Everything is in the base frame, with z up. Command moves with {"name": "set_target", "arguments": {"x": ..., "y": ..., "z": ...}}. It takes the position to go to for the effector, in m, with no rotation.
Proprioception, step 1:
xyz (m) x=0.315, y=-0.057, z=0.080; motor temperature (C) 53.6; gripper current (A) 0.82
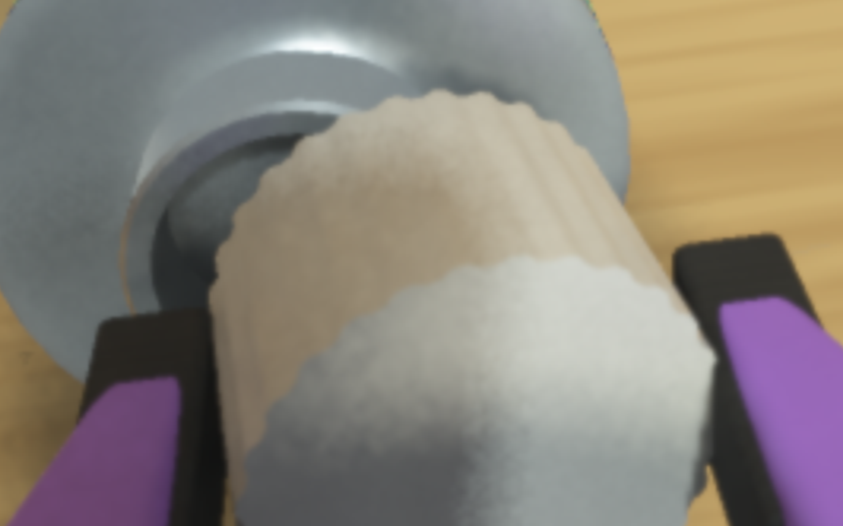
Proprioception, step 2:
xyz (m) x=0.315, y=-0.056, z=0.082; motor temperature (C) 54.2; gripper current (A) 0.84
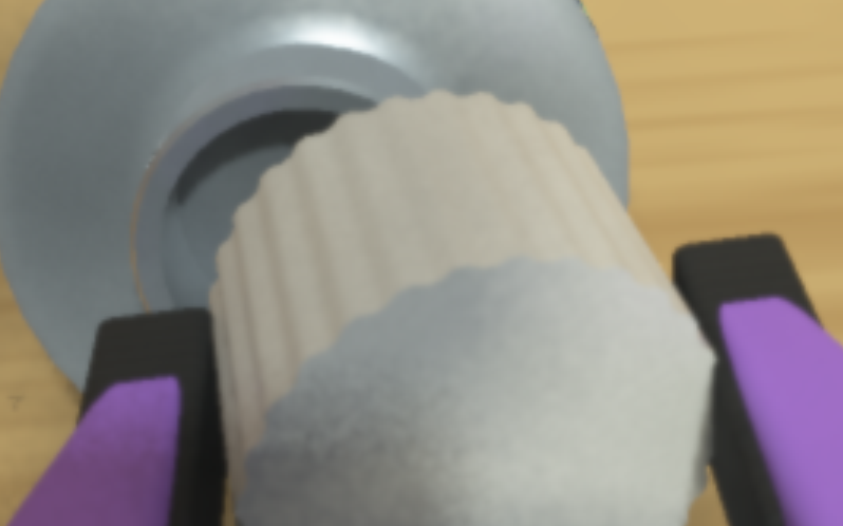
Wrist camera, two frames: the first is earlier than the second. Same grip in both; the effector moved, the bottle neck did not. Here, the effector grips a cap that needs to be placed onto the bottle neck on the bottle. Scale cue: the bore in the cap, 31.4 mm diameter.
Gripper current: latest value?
0.84 A
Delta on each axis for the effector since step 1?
x=0.000, y=0.001, z=0.002
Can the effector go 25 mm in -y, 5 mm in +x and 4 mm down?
{"name": "set_target", "arguments": {"x": 0.320, "y": -0.081, "z": 0.078}}
